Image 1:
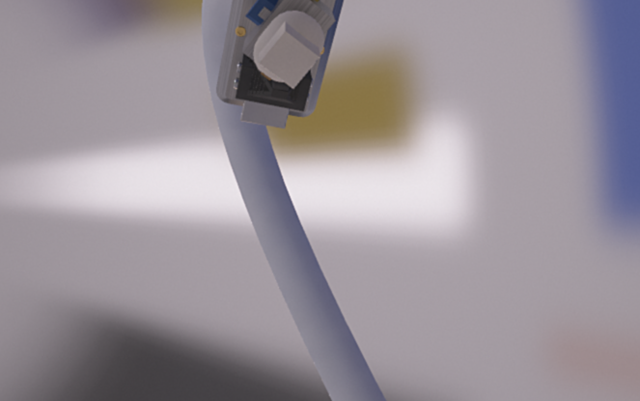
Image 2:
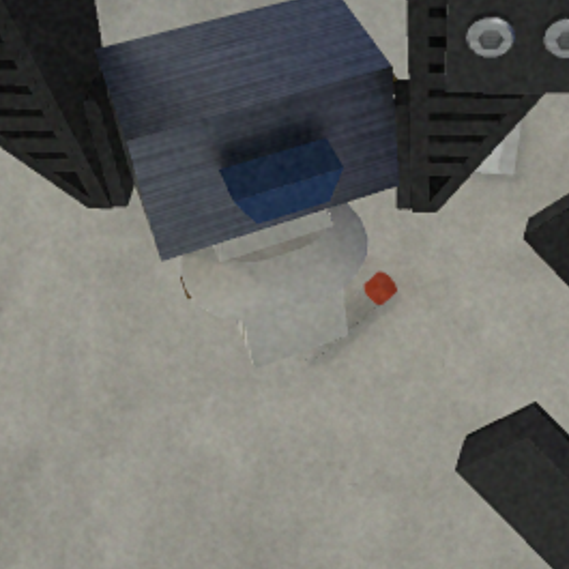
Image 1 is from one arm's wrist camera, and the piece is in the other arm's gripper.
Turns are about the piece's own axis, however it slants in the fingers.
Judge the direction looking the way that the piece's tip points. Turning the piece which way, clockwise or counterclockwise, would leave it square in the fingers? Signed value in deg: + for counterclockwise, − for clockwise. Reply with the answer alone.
-25
